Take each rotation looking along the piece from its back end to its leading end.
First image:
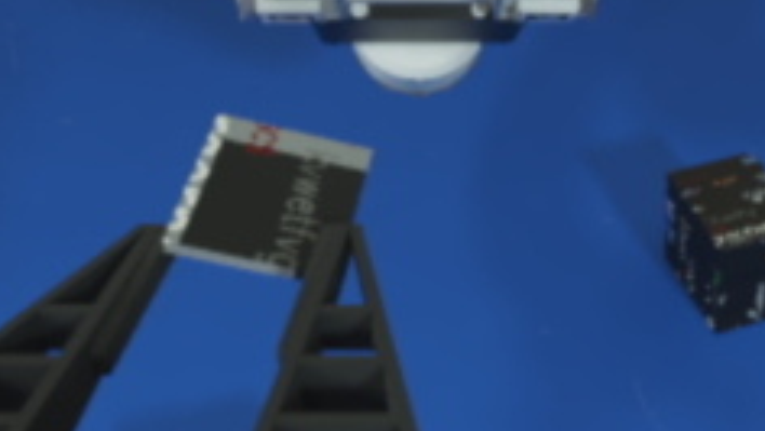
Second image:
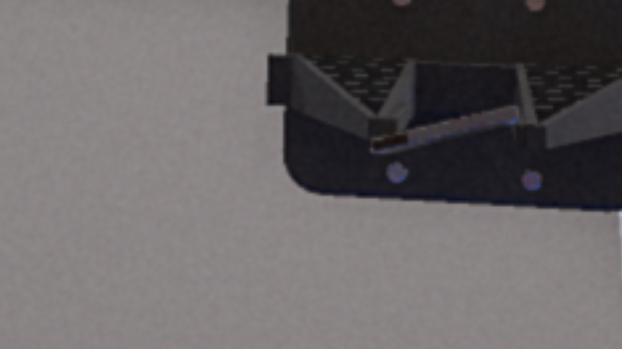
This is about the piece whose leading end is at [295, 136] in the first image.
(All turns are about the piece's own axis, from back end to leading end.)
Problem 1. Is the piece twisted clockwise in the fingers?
yes
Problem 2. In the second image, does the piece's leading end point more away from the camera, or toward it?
toward
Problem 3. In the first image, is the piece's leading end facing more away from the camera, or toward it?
away
